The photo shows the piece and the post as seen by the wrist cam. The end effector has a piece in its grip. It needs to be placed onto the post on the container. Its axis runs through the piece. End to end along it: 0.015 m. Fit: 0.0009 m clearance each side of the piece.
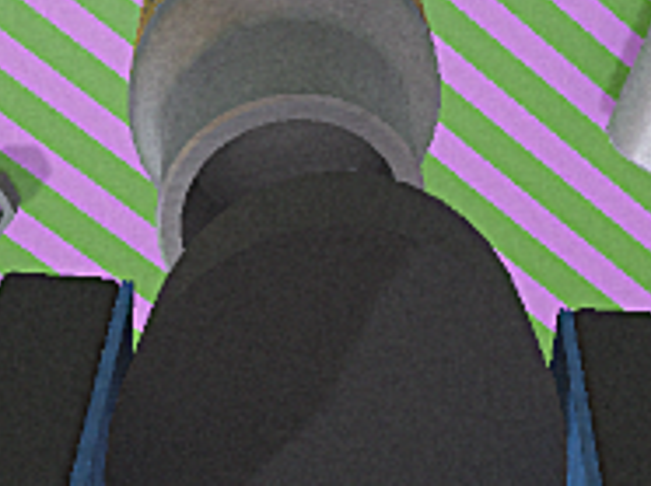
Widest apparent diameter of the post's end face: 263 px
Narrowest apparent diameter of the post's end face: 232 px
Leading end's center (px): [337, 377]
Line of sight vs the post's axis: 34°
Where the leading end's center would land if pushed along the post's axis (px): [321, 204]
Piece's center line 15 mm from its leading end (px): [338, 466]
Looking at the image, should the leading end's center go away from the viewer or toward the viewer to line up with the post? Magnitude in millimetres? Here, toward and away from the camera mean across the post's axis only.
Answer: Away, 1.4 mm
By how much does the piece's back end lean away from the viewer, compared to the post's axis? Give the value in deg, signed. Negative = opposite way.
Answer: -19
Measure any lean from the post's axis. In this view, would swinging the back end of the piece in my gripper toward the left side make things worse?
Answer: Yes
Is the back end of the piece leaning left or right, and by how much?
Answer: Left, 2°
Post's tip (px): [293, 221]
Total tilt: 19°
